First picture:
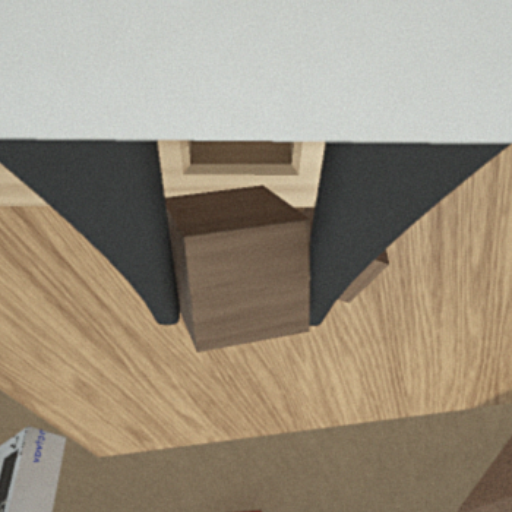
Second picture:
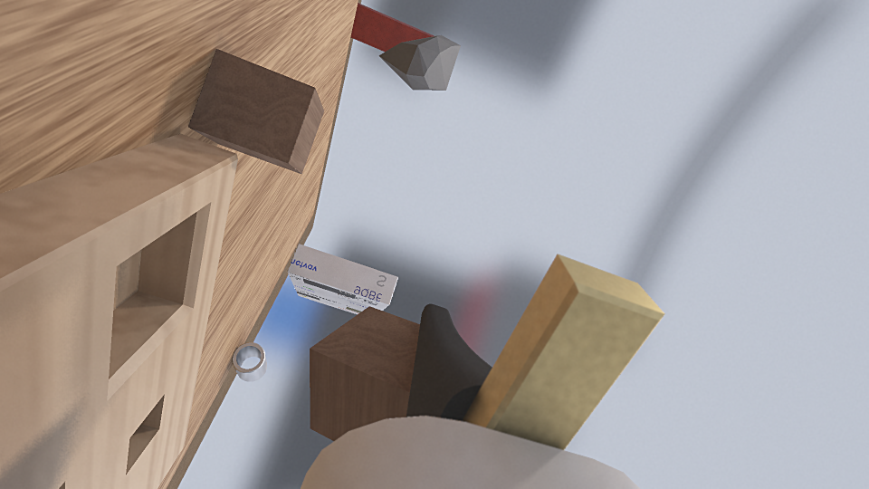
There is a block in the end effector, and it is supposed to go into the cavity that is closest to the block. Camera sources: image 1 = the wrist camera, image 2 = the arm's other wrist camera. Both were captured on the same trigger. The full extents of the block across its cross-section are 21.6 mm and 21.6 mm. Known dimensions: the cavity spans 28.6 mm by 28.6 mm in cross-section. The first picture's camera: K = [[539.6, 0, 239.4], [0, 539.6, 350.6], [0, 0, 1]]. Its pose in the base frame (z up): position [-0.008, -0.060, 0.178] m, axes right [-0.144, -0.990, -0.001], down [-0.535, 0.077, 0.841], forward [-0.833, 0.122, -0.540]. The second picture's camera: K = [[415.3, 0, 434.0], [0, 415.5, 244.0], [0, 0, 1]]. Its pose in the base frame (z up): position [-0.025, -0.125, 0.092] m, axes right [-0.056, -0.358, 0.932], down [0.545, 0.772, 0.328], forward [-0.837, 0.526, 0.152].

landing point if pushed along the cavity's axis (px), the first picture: (220, 123)
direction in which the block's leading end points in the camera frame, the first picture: [-0.27, -0.48, 0.84]
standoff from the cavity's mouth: 42 mm
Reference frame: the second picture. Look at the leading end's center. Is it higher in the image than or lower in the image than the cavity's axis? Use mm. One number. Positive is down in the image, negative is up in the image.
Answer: 4
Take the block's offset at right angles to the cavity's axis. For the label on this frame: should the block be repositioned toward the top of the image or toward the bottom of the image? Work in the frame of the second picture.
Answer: Top
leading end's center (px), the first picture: (216, 242)
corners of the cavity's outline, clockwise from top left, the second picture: (123, 270), (206, 211), (190, 306), (114, 386)
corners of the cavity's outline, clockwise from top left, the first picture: (180, 68), (302, 68), (292, 169), (189, 169)
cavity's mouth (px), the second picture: (164, 292)
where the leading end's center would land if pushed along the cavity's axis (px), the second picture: (161, 311)
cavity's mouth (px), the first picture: (241, 123)
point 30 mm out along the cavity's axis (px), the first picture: (241, 204)
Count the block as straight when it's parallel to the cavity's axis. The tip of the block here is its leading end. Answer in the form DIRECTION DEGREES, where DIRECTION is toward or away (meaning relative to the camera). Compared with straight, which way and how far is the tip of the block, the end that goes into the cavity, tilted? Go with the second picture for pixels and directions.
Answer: away 31.0
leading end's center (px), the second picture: (340, 363)
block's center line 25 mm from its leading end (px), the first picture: (249, 285)
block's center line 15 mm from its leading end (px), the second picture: (394, 387)
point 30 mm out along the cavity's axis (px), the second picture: (298, 332)
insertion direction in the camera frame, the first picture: [0.00, -0.84, 0.54]
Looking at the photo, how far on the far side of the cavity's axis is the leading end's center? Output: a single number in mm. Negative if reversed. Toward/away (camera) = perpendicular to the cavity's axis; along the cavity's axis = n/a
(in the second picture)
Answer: 3
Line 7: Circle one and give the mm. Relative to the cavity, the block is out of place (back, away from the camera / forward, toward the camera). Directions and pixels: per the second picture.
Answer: Back, away from the camera, 3 mm
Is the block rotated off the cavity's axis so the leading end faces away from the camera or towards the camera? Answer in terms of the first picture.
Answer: away
